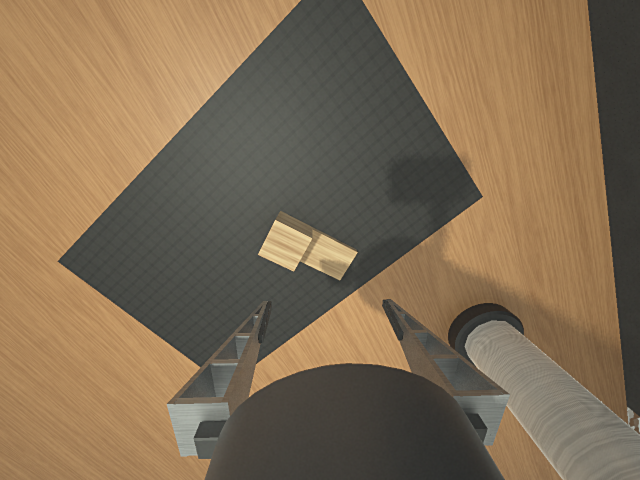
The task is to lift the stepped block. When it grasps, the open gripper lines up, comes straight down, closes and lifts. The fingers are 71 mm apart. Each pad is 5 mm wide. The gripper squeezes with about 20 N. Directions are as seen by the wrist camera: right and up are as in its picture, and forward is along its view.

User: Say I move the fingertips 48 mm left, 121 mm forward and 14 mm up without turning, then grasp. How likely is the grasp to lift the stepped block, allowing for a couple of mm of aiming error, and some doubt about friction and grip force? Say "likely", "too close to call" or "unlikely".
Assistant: unlikely

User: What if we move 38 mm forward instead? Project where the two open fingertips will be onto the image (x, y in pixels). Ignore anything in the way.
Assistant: [281, 291] and [370, 290]

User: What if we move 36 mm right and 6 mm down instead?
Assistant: [328, 312] and [437, 311]

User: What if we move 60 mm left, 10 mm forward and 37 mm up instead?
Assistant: [186, 246] and [291, 245]

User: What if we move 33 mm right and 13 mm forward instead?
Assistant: [323, 299] and [424, 297]

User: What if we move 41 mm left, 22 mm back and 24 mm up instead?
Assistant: [189, 271] and [318, 270]

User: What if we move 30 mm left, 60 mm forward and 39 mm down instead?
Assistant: [250, 330] and [331, 329]

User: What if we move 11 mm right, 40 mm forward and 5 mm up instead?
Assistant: [295, 284] and [383, 283]

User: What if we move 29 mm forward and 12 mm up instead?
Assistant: [279, 277] and [372, 276]
